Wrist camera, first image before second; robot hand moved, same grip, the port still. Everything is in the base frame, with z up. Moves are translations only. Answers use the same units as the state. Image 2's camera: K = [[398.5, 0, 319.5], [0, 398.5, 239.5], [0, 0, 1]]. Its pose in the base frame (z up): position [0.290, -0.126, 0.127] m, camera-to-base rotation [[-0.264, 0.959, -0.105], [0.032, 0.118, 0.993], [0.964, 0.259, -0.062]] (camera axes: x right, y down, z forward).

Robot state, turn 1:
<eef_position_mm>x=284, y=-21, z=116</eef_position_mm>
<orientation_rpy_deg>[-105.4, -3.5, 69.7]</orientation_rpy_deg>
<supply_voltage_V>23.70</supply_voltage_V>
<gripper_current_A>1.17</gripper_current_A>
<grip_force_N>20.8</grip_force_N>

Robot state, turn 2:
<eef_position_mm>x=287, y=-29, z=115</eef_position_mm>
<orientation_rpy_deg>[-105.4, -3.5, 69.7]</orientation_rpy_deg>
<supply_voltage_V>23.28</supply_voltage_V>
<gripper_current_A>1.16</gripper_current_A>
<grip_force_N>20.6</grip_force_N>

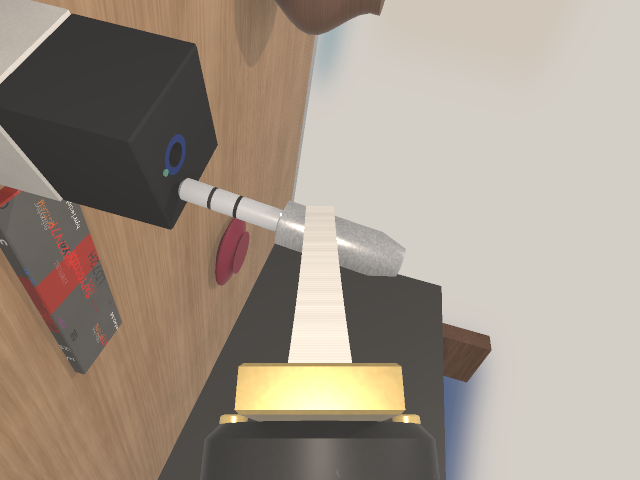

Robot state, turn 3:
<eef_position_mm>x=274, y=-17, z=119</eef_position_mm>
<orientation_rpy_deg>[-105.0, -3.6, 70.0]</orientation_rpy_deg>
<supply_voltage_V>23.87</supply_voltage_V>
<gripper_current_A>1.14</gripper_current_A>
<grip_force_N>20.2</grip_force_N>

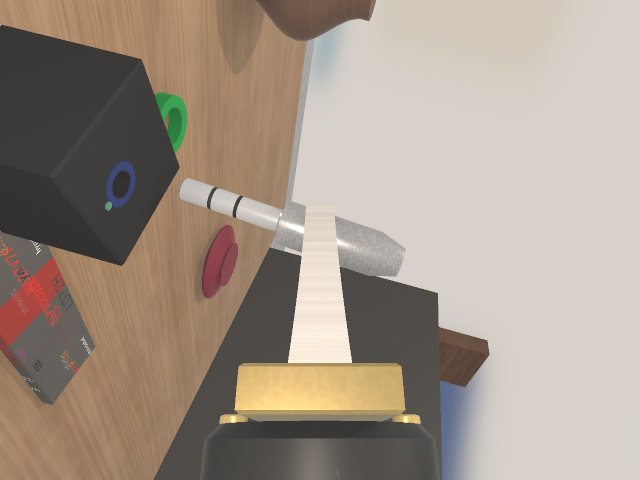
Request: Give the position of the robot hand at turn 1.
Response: x=284, y=-21, z=116
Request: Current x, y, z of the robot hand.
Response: x=274, y=-17, z=119
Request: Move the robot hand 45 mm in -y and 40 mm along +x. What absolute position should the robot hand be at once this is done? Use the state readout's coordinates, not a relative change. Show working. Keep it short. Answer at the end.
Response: Now at x=274, y=-17, z=119
Move by x=40, y=-45, z=0
x: 274 + 40 = 314
y: -17 - 45 = -62
z: 119 + 0 = 119
=> x=314, y=-62, z=119
